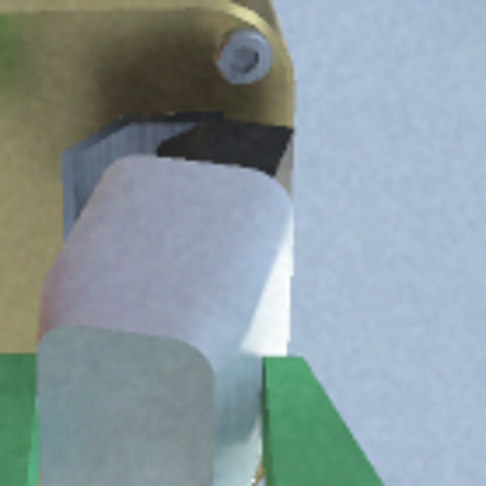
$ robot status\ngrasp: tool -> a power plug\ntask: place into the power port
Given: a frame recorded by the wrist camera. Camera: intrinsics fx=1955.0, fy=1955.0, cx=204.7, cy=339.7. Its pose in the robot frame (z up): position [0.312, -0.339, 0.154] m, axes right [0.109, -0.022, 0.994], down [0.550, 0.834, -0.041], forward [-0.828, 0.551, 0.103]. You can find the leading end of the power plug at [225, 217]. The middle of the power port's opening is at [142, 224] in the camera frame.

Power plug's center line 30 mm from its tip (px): [149, 387]
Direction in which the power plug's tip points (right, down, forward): [0.22, -0.53, 0.82]
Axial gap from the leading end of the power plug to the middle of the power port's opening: 4.1 mm
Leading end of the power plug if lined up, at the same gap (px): [145, 244]

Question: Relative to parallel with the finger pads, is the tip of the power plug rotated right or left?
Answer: Right

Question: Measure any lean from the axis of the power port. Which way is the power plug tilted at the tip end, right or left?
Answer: Right

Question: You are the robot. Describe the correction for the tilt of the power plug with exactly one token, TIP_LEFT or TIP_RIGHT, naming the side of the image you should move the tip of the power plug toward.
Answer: TIP_LEFT

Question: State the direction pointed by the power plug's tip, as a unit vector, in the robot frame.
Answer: [-0.95, 0.00, 0.33]

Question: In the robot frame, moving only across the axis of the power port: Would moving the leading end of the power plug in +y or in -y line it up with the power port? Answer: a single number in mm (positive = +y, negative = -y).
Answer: 2.7

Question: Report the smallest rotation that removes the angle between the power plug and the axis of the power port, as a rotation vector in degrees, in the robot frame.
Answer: [0, -19, 0]

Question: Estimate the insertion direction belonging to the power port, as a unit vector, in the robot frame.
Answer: [-1.00, 0.00, 0.00]

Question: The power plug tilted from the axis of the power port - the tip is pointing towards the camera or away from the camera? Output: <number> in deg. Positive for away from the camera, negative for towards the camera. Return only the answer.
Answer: 4

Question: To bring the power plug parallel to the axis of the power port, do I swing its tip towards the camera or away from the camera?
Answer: Towards

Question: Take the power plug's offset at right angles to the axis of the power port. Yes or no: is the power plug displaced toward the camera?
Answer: Yes

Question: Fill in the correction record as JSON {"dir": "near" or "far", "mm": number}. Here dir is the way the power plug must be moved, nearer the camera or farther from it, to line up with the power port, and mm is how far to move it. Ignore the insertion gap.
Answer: {"dir": "far", "mm": 1.3}
